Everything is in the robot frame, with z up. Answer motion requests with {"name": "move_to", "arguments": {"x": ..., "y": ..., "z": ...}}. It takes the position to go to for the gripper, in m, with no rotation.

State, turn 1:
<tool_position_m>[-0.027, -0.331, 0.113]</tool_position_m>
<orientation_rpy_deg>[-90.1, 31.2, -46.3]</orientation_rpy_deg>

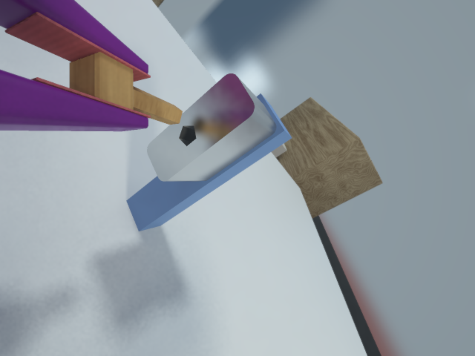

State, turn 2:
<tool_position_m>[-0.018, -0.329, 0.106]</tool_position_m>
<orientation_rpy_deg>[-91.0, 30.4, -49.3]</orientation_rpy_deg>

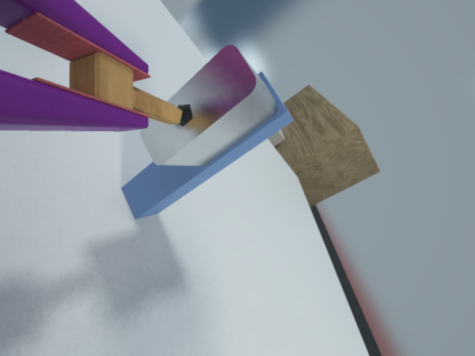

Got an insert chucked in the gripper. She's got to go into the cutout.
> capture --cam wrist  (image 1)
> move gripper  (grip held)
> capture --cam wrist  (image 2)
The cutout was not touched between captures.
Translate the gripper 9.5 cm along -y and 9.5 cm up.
{"name": "move_to", "arguments": {"x": -0.018, "y": -0.424, "z": 0.201}}
